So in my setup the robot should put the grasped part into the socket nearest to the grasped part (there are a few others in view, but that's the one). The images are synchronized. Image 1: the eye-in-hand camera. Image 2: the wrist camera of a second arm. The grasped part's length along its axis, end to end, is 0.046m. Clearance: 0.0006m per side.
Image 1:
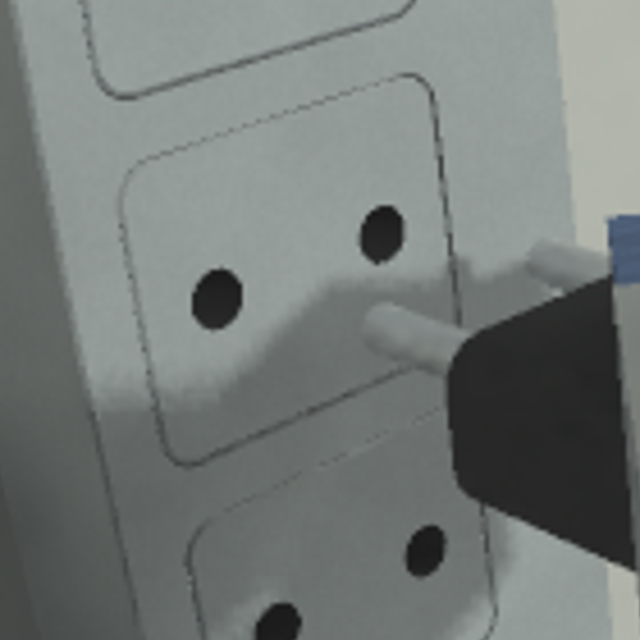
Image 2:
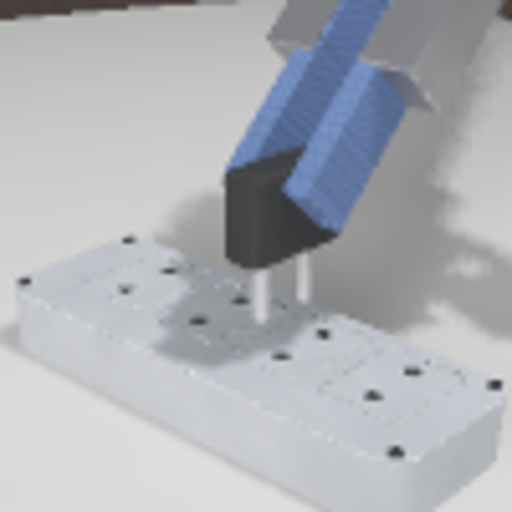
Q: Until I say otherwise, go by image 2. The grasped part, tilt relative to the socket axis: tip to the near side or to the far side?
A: Near side

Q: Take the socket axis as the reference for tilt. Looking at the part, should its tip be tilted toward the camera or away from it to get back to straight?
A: away

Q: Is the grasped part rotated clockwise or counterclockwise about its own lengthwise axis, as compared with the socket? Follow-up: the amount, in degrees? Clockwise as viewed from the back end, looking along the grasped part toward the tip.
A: 0 deg

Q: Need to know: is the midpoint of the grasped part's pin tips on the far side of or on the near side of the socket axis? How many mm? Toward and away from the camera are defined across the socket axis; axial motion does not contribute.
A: 4.0 mm to the near side

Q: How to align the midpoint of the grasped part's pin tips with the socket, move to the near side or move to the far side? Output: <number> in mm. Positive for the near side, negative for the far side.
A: -4.0

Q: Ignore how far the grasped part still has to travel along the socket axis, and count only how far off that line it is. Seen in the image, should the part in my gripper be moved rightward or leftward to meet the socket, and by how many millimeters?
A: Rightward, 5.9 mm
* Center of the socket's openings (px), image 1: (302,266)
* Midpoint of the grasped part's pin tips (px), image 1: (461,291)
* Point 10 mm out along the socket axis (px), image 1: (371,286)
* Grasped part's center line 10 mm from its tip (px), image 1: (540,318)
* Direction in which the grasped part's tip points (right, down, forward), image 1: [-0.69, -0.26, 0.68]
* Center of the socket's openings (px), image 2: (302,345)
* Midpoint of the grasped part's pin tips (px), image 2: (283,309)
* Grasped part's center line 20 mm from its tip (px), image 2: (283,245)
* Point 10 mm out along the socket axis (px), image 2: (303,315)
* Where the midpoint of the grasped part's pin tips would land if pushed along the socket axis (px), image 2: (282,350)
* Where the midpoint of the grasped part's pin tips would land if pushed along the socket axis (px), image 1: (363,263)

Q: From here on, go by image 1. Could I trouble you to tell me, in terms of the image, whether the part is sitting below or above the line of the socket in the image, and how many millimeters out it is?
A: Above, 1.8 mm

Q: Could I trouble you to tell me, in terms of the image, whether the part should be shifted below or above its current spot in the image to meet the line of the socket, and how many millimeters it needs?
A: Below, 1.8 mm
